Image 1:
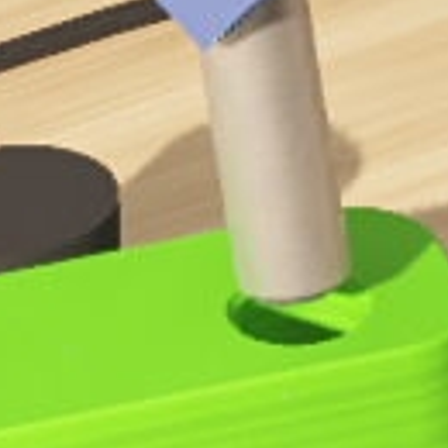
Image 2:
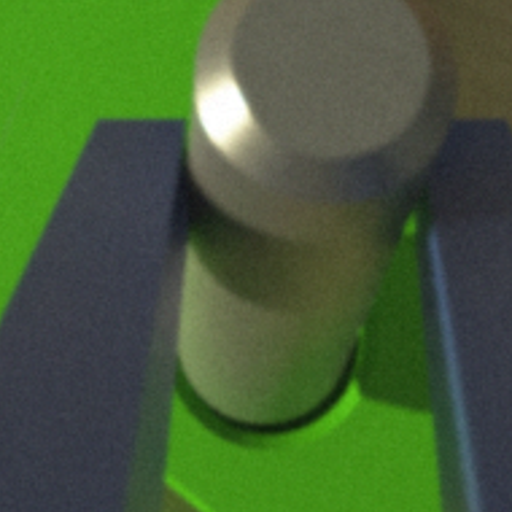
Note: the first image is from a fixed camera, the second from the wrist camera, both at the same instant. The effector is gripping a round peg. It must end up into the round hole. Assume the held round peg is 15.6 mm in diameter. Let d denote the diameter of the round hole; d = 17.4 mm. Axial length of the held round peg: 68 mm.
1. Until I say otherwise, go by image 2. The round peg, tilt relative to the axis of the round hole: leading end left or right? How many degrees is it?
4 degrees left

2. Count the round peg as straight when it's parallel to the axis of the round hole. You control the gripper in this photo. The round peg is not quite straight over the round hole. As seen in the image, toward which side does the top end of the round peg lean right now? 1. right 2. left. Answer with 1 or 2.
1
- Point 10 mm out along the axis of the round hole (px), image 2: (268, 325)
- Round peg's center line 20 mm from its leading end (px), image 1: (274, 152)
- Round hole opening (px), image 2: (270, 333)
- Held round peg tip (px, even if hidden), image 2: (262, 336)
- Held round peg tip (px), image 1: (296, 288)
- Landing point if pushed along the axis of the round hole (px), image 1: (298, 309)
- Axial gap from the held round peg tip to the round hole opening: 3 mm

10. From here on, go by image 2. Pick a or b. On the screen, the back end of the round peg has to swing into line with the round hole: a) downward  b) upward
a

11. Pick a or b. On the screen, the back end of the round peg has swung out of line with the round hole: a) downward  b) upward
b
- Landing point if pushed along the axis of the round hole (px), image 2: (263, 339)
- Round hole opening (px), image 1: (298, 306)

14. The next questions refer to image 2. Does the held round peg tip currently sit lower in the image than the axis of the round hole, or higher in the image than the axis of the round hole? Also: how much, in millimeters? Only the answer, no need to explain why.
0 mm

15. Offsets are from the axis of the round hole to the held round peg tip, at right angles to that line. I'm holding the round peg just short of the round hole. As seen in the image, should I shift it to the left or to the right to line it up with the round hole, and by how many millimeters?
To the right, 1 mm
